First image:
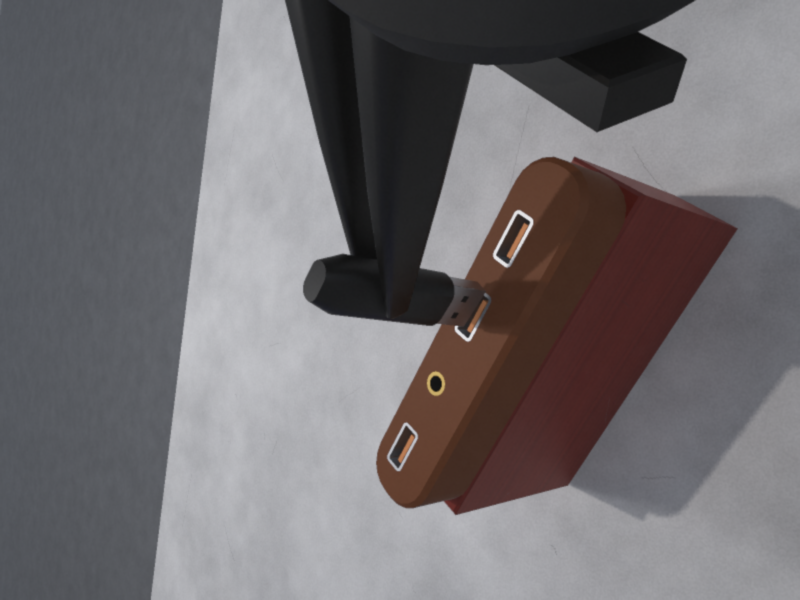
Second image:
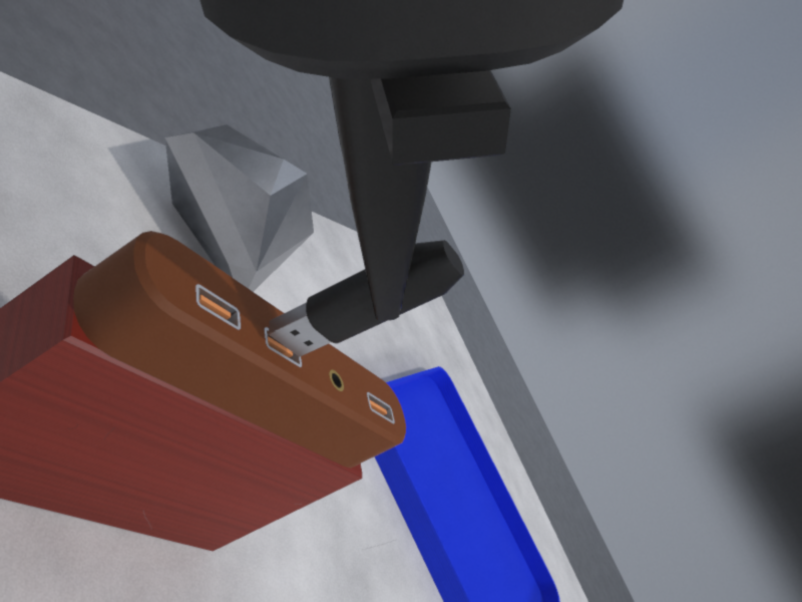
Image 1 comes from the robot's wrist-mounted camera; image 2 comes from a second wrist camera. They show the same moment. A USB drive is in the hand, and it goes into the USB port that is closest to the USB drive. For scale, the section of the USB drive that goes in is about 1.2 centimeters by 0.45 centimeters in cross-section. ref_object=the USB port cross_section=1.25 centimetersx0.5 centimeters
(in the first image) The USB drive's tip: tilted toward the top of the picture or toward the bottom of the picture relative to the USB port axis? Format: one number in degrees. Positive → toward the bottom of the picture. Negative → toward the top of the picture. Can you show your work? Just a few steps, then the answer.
Tip at [470, 304]
30 mm back along its center line: [381, 290]
If it were straight, that would be at [388, 298]
The difference has a component of 6.7 px toward the top of the picture
At about 4.28 px/mm, that's 6.7 / 4.28 = 1.6 mm
Its back end leans asin(1.6 / 30) = 3° that way, so its tip points toward the bottom of the picture
=> 3
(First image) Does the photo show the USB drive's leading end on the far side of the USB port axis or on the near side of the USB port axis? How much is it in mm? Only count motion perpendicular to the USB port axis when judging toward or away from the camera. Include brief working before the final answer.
The first image: tip at [470, 304], USB port at [472, 314]
The second image: tip at [284, 339], USB port at [283, 347]
Let g be the gap along the axis, d the offset away from the first image's camera, and s the offset downward in the first image
s ≈ -2.6 mm
In the first image it looks 0.7 mm out along the axis: 0.63 g + 0.78 d + 0.01 s = 0.7
In the second image it looks 1.2 mm out along the axis: 0.88 g - 0.1 d + 0.46 s = 1.2
Solving: g = 2.6 mm, d = -1.2 mm
=> Near side, 1.2 mm
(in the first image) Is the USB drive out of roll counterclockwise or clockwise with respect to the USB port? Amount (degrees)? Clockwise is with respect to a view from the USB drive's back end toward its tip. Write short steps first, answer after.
Across its tip, its midline runs from [459, 322] to [482, 286]
Matched to the USB port, that would run from [460, 323] to [480, 285]
So it's rolled about 5° clockwise
=> Clockwise, 5°
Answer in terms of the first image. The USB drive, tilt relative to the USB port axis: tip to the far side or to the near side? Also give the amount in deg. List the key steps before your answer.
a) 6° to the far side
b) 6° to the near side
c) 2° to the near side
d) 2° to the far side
If it were straight, the USB drive would be seen about 39° from end-on
It's seen about 45° from end-on
Its back end leans 45 - 39 = 6° to the far side, so its tip points to the near side
=> b
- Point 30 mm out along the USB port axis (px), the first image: [392, 309]
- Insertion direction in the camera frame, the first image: [0.71, 0.05, 0.70]
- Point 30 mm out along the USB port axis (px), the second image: [379, 291]
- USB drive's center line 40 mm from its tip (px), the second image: [420, 273]
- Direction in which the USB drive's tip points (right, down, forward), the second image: [-0.85, 0.40, 0.36]
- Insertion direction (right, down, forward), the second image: [-0.83, 0.47, 0.30]
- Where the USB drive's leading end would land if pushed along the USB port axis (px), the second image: [276, 344]
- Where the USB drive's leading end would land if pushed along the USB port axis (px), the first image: [476, 304]
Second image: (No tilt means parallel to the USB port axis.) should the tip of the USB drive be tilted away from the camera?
no
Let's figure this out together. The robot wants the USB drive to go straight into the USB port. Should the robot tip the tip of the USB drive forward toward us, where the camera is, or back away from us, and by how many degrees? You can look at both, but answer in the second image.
Forward toward us, 4 degrees.
